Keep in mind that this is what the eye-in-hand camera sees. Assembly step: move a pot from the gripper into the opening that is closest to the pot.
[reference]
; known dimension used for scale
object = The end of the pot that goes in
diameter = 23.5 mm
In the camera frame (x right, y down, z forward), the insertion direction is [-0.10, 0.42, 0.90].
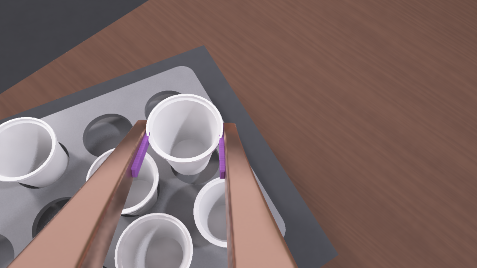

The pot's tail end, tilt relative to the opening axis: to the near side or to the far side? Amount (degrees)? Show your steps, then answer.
If it were straight, the pot would be seen about 21° from end-on
It's seen about 21° from end-on
Its tail end leans 21 - 21 = 0°
Answer: 0°
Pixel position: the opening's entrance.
(195,160)
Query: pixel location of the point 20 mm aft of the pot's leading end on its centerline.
(187,143)
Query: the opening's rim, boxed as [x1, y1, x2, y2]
[170, 137, 219, 184]
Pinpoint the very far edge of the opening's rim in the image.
(192,138)
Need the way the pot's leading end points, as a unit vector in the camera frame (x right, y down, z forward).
[-0.09, 0.42, 0.90]
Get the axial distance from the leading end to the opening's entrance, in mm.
9.9
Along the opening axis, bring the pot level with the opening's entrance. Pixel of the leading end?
(190,161)
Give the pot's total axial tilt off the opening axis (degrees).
0
